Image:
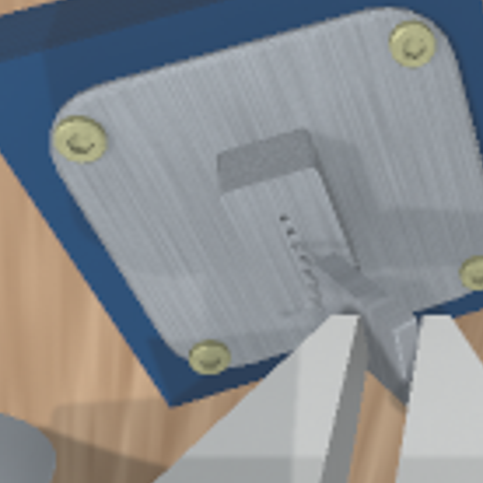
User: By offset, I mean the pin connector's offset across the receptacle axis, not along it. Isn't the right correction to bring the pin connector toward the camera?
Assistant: Yes

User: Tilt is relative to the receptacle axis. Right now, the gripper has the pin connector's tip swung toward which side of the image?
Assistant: Left

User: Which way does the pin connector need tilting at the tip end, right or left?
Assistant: Right

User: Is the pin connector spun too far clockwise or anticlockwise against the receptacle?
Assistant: clockwise

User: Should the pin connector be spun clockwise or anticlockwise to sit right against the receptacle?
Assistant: anticlockwise

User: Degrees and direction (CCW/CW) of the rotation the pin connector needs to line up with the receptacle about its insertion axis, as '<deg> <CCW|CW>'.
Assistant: 8 CCW

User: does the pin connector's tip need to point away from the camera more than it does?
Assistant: no

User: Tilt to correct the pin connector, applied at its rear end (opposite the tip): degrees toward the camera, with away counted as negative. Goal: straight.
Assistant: -6°
